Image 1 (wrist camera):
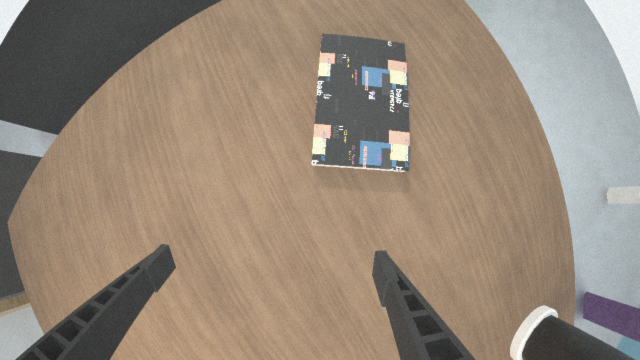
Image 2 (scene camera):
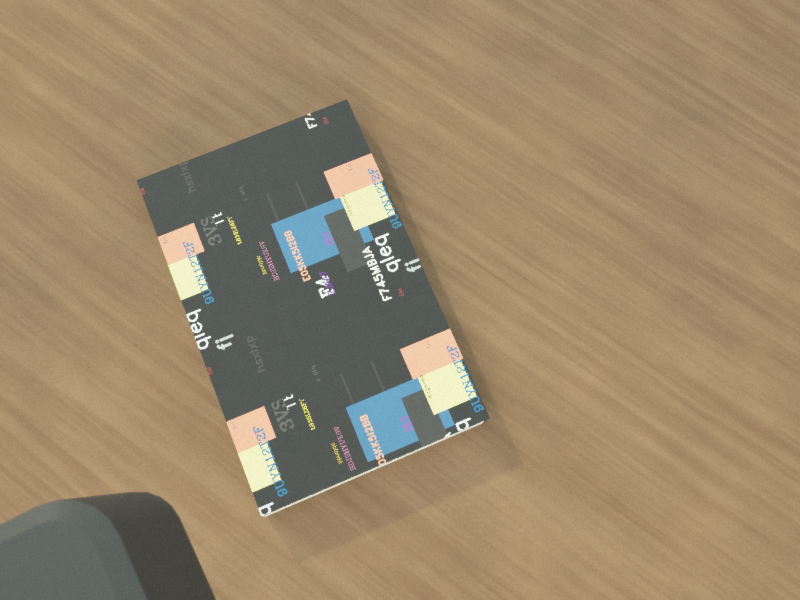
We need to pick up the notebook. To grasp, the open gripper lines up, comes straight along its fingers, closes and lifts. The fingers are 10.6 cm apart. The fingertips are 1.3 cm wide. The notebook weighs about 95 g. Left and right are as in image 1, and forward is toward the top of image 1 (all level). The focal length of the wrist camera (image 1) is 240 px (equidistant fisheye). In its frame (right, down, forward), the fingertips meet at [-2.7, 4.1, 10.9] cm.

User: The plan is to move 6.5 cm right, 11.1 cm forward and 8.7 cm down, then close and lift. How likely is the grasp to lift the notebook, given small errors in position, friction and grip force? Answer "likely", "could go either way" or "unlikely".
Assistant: likely
